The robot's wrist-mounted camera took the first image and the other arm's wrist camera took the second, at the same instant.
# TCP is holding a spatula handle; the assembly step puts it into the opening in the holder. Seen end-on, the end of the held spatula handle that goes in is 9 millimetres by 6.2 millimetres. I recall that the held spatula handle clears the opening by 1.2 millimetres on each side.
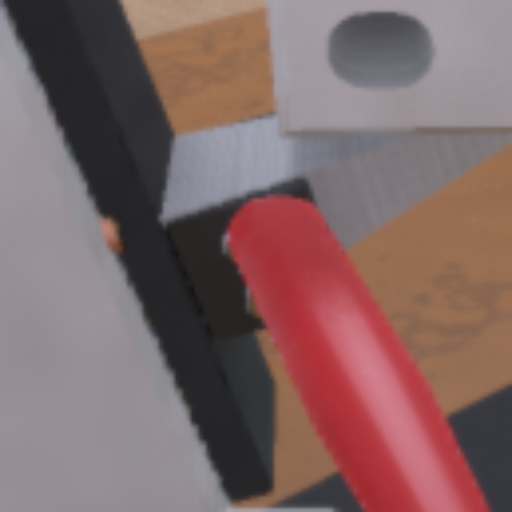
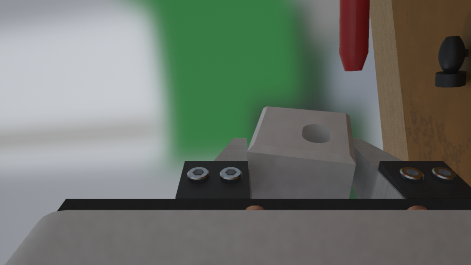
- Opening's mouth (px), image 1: (380, 51)
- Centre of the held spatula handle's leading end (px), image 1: (267, 215)
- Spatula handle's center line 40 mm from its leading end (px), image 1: (381, 423)
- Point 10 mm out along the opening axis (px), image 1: (378, 91)
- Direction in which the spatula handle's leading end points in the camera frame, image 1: [-0.33, -0.42, 0.84]
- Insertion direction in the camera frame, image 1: [-0.04, -0.55, 0.83]
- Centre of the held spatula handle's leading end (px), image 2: (353, 70)
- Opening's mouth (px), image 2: (316, 133)
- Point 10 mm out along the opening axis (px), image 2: (320, 103)
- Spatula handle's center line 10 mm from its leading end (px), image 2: (353, 26)
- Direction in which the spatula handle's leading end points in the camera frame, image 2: [0.06, 0.98, 0.21]
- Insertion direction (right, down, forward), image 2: [0.02, 0.86, 0.50]
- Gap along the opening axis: 23.8 mm
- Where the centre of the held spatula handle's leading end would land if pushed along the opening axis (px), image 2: (338, 154)
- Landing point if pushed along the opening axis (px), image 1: (285, 105)

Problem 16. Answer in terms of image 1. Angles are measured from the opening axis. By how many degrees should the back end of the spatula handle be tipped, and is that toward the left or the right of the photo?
15.7°, toward the left.

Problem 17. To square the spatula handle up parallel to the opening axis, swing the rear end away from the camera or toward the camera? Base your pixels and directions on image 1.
Away

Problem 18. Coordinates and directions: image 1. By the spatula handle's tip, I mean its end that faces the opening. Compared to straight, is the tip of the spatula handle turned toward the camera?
No

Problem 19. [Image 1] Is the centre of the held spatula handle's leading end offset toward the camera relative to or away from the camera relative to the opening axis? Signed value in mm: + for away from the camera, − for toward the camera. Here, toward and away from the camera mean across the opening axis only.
7.7

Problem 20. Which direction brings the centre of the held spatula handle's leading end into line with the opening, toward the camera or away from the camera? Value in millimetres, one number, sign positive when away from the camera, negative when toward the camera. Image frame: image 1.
-7.7
